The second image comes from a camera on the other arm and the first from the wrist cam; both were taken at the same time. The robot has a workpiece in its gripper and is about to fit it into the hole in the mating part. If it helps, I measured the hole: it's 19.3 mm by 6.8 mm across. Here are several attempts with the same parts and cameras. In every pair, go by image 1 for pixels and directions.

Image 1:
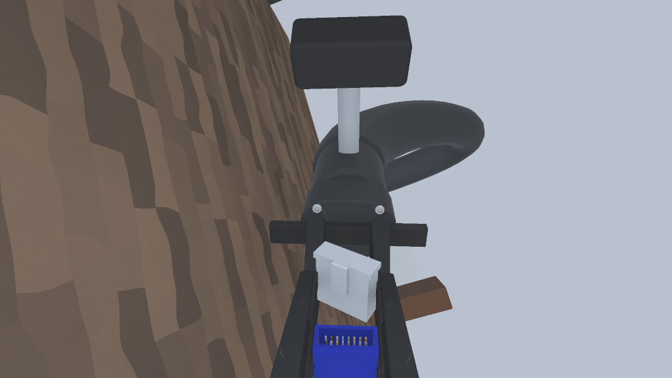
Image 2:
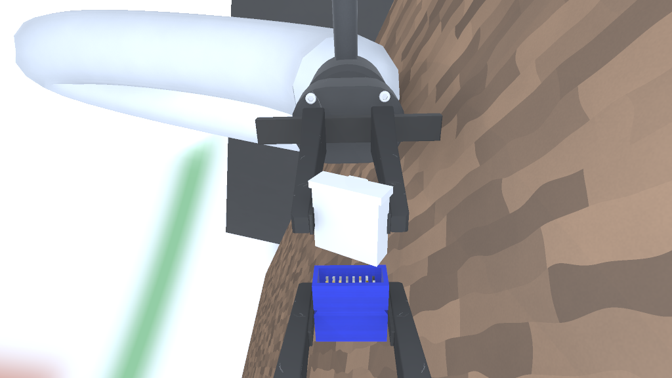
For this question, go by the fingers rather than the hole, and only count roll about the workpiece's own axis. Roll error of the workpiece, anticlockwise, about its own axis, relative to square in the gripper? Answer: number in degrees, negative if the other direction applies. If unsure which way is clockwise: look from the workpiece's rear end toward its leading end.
-30
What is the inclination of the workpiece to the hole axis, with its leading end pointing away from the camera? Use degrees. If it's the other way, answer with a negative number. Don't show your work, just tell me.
-1
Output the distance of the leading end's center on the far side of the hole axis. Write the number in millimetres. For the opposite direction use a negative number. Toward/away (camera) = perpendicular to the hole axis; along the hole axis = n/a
3.6
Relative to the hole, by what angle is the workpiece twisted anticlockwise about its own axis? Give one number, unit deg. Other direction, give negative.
-30
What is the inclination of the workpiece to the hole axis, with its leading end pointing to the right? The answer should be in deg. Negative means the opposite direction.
0
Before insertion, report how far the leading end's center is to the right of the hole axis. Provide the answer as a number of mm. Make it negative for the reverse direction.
-0.2
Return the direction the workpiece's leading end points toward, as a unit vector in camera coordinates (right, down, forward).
[0.00, 0.88, 0.48]

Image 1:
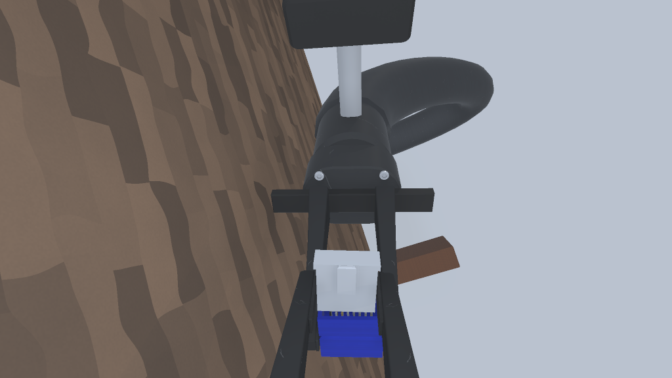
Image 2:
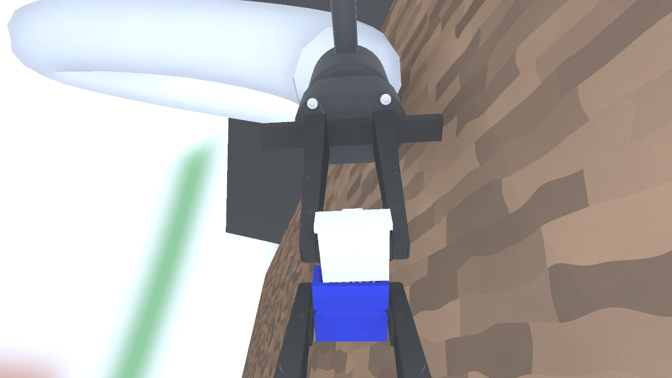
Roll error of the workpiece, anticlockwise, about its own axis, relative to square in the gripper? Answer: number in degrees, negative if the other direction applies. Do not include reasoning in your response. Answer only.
0
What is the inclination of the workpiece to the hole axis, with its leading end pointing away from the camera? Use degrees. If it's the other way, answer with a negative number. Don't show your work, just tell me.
-5
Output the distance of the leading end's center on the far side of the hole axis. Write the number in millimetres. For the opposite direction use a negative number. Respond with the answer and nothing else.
0.6
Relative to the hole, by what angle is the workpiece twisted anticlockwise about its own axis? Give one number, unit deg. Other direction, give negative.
0
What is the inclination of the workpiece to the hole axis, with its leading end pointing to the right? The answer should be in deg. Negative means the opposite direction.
-2
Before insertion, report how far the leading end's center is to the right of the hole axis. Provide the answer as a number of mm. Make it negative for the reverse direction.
-1.6
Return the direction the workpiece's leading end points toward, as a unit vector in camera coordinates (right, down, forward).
[0.00, 0.87, 0.49]

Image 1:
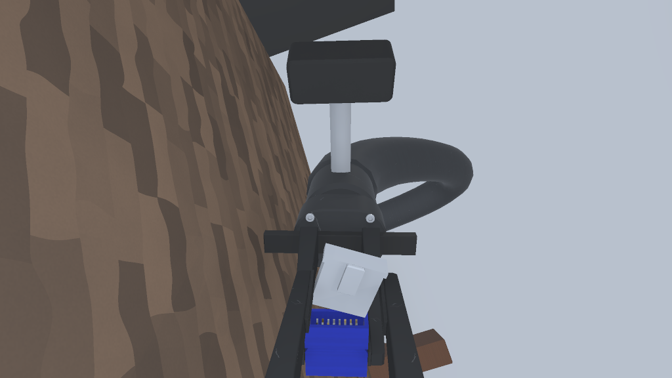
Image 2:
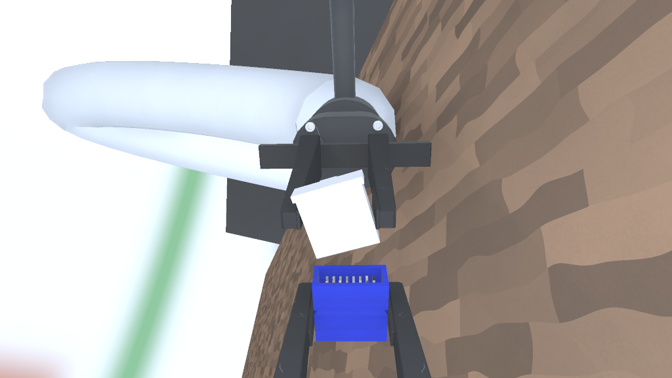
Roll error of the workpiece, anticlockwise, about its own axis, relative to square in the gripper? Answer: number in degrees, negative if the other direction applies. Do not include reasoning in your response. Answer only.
-1
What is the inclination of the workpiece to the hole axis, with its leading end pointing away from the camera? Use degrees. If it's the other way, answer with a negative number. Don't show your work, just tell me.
7
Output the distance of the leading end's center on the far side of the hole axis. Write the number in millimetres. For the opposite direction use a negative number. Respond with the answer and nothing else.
-2.9
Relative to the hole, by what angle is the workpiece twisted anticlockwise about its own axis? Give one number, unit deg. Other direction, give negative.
-1
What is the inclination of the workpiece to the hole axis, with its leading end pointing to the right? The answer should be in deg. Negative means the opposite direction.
-16
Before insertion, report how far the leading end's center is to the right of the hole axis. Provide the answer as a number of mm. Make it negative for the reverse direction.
0.3
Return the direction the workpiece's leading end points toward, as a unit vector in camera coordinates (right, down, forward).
[-0.28, 0.84, 0.46]

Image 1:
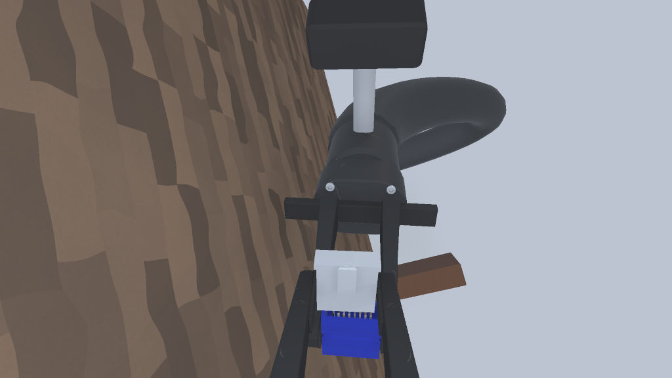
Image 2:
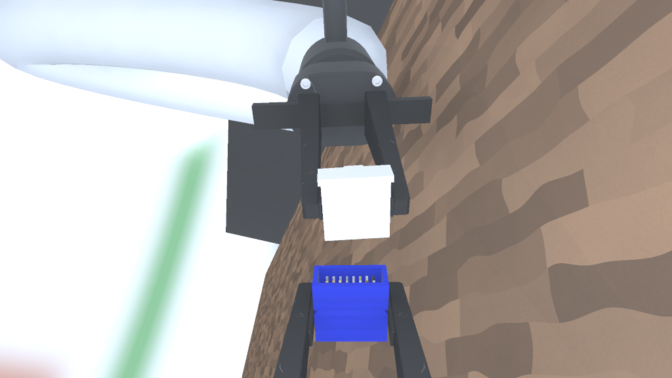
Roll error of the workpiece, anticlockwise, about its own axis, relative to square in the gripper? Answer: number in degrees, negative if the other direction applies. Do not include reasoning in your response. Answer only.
0
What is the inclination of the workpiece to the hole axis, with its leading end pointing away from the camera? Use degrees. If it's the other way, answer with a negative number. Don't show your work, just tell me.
-3
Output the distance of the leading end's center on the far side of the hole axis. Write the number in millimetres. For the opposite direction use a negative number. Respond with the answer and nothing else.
-6.2
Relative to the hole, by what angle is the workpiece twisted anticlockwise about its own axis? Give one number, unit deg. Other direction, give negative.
3
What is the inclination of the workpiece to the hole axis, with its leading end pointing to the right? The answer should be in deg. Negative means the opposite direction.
-1
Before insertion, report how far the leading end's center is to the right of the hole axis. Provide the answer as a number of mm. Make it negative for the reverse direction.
-2.3
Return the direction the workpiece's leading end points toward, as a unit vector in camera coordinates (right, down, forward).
[-0.02, 0.86, 0.51]

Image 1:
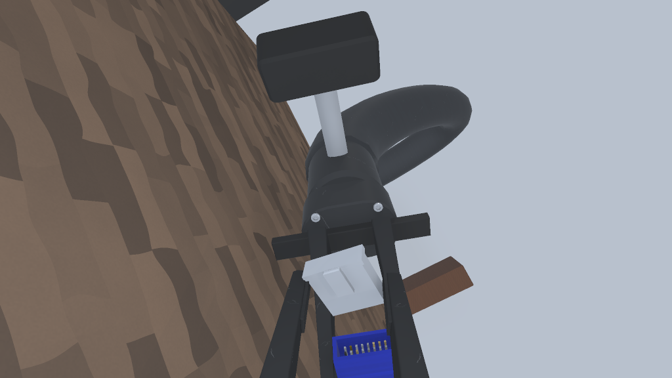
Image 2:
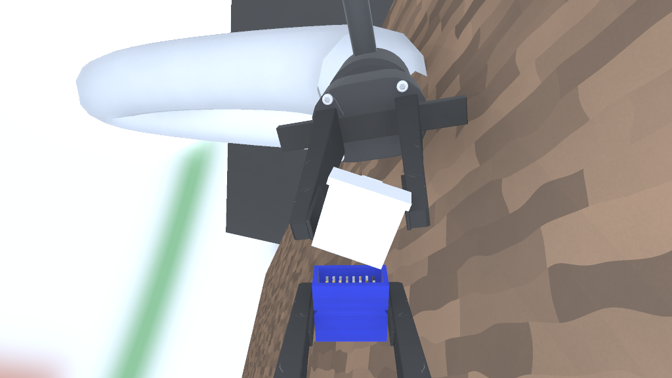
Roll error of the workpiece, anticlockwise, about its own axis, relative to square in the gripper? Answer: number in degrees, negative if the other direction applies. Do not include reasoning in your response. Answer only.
-3
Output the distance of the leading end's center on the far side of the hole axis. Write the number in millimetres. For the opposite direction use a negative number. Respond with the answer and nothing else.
6.4
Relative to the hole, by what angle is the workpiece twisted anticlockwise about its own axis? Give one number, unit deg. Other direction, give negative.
-9
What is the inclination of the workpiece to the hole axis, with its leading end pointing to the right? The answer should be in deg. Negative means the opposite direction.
17
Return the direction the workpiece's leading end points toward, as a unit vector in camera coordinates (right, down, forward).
[0.45, 0.77, 0.45]

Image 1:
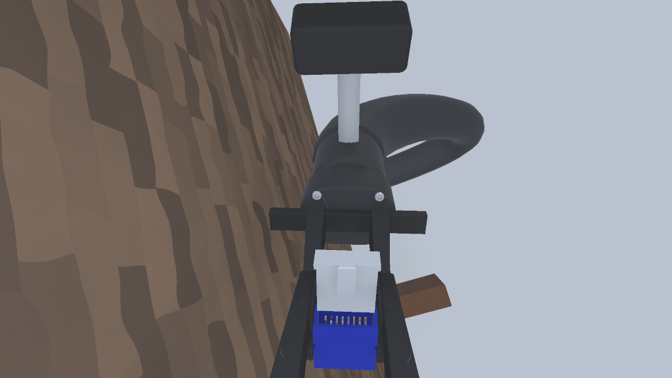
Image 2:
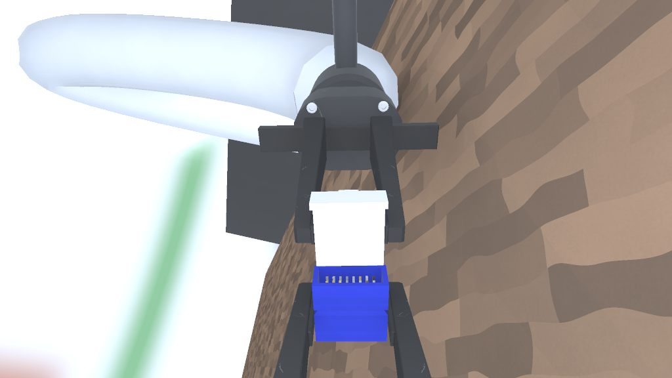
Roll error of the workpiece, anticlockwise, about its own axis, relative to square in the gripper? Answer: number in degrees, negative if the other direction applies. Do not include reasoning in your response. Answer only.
0
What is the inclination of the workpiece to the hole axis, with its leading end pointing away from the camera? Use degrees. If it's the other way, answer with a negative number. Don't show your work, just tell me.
0
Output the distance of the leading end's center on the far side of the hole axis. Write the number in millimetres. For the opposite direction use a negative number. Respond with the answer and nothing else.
0.0
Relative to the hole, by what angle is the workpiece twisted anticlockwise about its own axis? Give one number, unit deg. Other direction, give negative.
0
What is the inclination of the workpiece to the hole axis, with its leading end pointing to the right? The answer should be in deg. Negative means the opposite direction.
0
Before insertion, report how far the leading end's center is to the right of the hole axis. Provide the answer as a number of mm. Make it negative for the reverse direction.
0.0
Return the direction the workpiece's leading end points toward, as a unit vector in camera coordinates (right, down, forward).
[-0.01, 0.87, 0.49]
